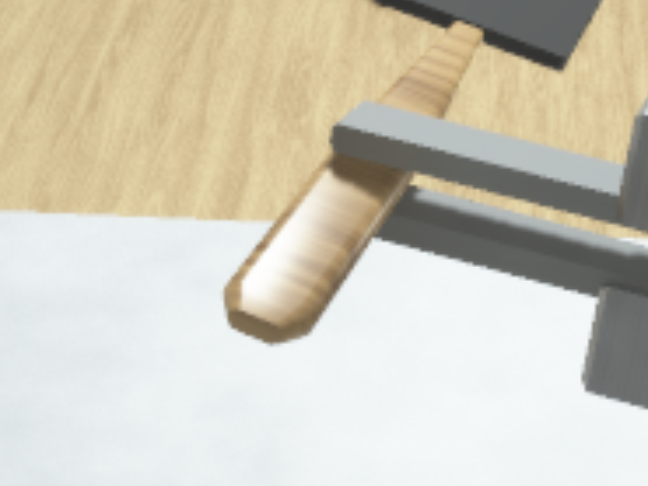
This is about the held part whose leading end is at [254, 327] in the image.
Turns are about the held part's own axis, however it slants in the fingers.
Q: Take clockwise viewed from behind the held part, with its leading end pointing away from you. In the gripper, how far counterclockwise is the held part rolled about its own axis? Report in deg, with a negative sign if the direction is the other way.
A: 8.2
